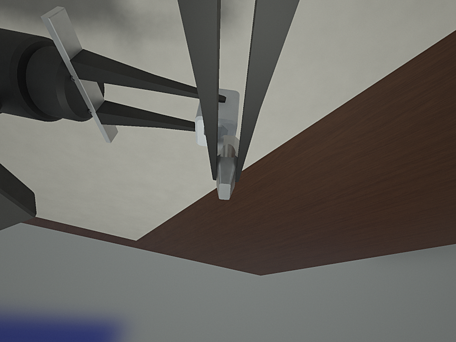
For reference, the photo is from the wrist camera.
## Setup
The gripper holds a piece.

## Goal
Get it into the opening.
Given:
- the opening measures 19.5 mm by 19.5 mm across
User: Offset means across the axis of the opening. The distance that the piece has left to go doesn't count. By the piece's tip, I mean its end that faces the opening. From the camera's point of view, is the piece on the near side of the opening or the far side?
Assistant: The near side.
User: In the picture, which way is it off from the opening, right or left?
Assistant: right
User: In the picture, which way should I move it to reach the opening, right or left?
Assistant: left
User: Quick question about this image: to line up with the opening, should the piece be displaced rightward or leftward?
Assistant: It should be displaced leftward.
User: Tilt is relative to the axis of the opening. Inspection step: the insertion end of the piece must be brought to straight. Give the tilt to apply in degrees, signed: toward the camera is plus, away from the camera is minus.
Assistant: 6°
